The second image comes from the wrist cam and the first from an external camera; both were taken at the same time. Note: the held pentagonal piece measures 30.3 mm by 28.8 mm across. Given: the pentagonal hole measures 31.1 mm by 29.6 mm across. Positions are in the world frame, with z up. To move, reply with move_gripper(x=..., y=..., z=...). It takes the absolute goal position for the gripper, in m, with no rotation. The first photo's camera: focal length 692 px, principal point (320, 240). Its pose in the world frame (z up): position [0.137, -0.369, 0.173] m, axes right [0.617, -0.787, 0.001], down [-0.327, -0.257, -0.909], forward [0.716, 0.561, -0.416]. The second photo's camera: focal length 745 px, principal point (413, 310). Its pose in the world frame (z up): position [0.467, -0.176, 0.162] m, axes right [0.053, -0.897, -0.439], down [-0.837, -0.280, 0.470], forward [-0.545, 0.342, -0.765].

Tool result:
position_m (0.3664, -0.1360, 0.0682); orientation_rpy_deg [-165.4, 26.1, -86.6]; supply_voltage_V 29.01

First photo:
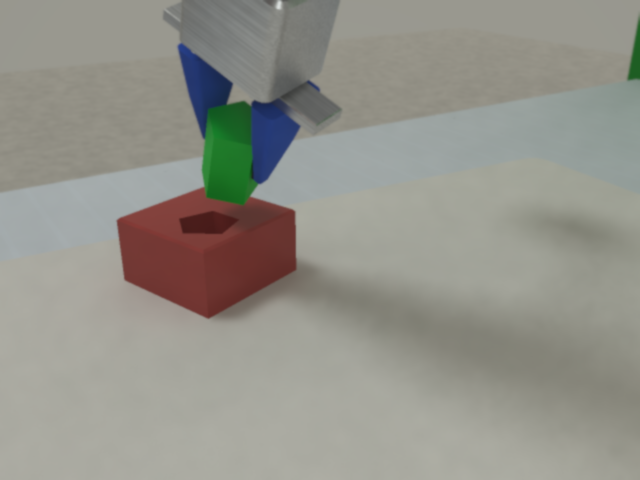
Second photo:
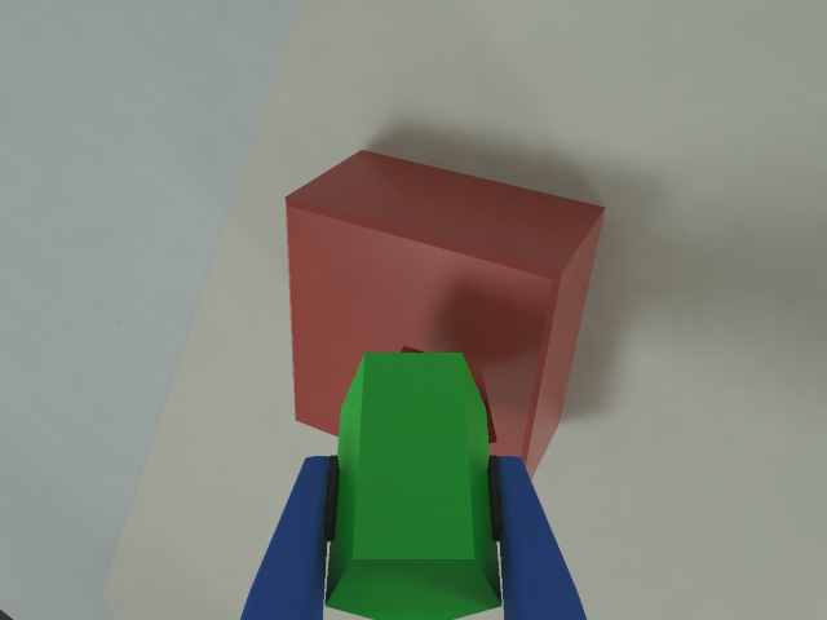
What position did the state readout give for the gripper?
(0.3664, -0.1360, 0.0682)
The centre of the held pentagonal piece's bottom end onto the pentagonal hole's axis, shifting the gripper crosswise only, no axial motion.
move_gripper(x=0.3507, y=-0.1348, z=0.0682)
